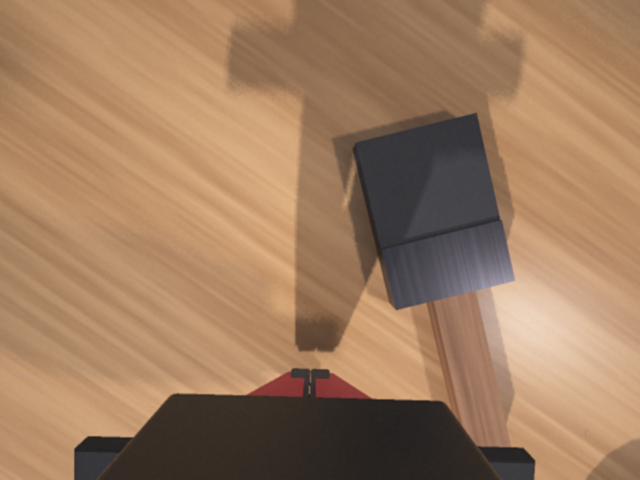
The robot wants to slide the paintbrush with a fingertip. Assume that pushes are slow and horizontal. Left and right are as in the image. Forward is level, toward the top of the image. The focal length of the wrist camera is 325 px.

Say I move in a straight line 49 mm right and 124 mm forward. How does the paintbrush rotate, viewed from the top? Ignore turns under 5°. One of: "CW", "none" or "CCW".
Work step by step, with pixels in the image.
The push goes from (310, 376) to (424, 88).
In the image, it goes mostly up.
The center of mass is at (444, 273).
The push's line passes left of the center of mass.
Pushing up, left of the center of mass, turns it clockwise.
Answer: CW

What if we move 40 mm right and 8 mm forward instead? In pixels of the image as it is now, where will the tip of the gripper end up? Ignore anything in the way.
(400, 357)

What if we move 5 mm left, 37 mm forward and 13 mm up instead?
(297, 298)

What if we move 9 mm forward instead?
(310, 356)
